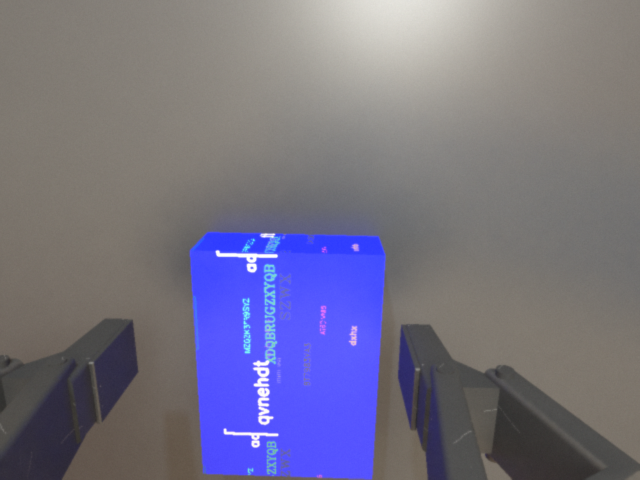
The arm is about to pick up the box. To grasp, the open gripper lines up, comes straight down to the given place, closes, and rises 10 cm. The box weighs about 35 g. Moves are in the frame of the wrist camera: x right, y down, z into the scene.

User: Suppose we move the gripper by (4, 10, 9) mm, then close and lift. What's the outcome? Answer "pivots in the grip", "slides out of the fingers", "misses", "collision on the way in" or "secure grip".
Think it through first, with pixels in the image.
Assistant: Open fingertips: (157, 370) and (407, 375)
Their height above the table: 31 mm
Way in: clear.
Between the pads: nothing. They close 7 mm short of it.
Answer: misses

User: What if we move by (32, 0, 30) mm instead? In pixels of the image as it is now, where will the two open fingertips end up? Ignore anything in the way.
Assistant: (247, 329) and (469, 333)

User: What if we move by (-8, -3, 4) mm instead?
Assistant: (116, 334) and (373, 339)

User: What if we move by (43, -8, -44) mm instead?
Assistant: (244, 355) and (613, 362)
